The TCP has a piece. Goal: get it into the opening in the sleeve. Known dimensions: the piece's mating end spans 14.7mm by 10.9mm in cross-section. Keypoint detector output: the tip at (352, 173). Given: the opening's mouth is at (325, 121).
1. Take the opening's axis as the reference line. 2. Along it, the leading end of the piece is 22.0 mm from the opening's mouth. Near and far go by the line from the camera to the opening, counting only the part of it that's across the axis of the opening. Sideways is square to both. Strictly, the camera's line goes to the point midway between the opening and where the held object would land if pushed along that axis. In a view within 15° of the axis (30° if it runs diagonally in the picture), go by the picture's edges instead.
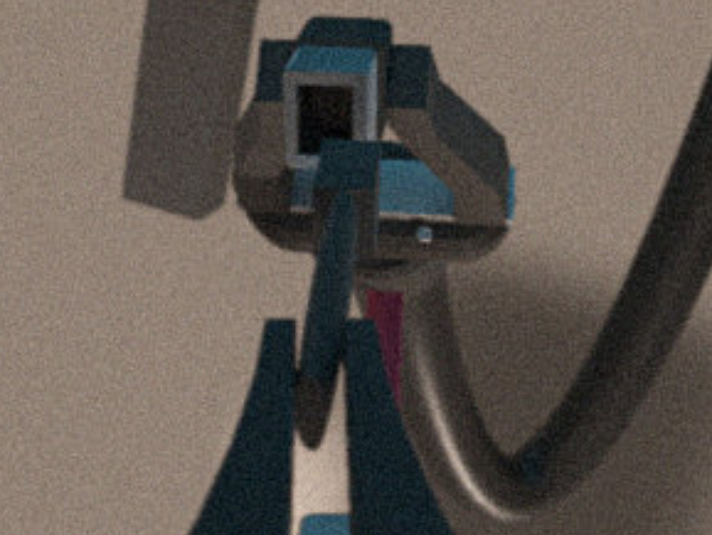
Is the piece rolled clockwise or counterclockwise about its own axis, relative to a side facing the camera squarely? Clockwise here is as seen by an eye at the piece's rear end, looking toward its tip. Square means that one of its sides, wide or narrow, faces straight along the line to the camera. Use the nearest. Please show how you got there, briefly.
Across its tip, its midline runs from (325, 172) to (379, 174)
Square to the camera, that would run from (325, 169) to (378, 178)
So it's rolled about 8° counterclockwise
Answer: counterclockwise
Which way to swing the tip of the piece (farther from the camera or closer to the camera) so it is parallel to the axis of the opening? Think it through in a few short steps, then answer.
If it were straight, the piece would be seen about 23° from end-on
It's seen about 27° from end-on
Its rear end leans 27 - 23 = 4° farther from the camera, so its tip points closer to the camera
Answer: farther
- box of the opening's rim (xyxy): [298, 85, 351, 156]
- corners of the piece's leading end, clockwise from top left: (324, 139), (379, 141), (378, 206), (325, 204)
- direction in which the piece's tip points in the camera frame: [0.09, -0.53, 0.84]
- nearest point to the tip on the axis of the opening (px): (308, 159)
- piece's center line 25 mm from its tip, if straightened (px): (333, 228)
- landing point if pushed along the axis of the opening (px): (365, 134)
